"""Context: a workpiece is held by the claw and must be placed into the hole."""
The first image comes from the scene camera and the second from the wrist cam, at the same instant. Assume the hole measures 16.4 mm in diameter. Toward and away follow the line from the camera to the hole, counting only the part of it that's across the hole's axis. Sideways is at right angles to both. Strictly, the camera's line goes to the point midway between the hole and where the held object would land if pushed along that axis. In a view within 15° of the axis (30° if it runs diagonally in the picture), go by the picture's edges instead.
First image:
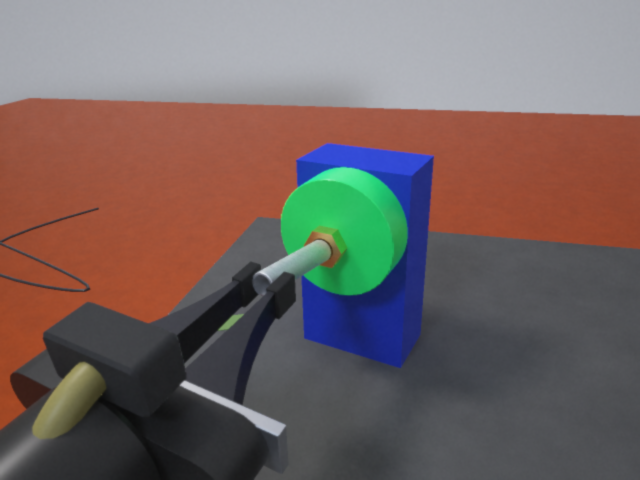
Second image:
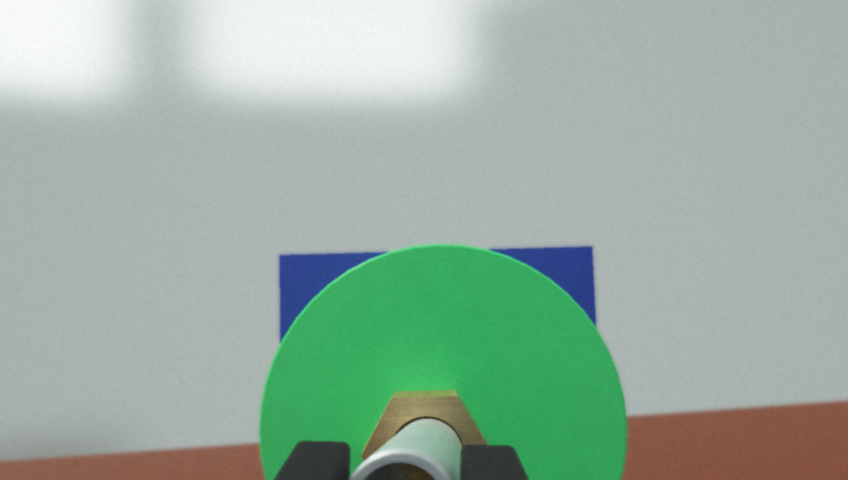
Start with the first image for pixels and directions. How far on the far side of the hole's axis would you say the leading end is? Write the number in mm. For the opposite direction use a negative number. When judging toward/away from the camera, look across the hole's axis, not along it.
-0.4
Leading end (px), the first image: x=320, y=250
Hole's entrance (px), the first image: x=322, y=249
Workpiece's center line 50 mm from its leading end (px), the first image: x=277, y=276
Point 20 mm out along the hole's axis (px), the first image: x=307, y=262
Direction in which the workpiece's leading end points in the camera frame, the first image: [0.52, -0.29, 0.81]
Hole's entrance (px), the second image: x=426, y=454
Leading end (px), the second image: x=427, y=455
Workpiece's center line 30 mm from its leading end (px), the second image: x=418, y=474
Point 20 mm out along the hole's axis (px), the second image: x=426, y=477
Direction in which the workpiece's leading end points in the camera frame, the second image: [0.06, 0.19, 0.98]
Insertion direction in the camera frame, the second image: [0.00, 0.09, 1.00]
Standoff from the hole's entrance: 2.1 mm
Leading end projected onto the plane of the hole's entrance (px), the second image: x=427, y=453
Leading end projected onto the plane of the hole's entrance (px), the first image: x=322, y=249
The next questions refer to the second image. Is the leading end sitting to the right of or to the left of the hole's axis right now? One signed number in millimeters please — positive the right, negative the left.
0.2
